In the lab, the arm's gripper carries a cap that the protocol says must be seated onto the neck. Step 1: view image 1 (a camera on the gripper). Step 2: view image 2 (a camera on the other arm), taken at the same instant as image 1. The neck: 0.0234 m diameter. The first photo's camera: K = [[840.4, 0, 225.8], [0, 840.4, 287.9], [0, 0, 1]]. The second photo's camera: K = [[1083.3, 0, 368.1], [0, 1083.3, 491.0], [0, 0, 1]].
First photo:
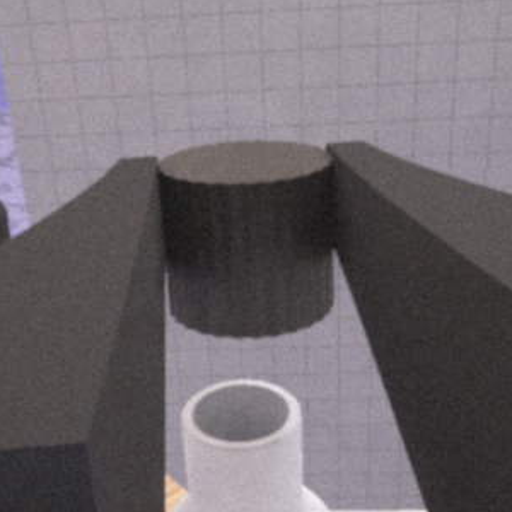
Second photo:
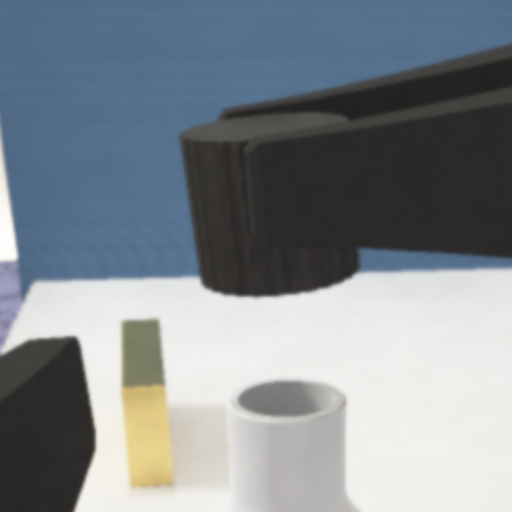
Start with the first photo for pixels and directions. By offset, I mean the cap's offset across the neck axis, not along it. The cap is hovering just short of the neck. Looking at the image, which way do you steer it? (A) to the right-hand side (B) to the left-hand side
B
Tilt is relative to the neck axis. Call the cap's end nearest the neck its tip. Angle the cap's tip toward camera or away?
away
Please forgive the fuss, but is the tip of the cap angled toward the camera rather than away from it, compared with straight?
Yes
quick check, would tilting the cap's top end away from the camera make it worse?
yes
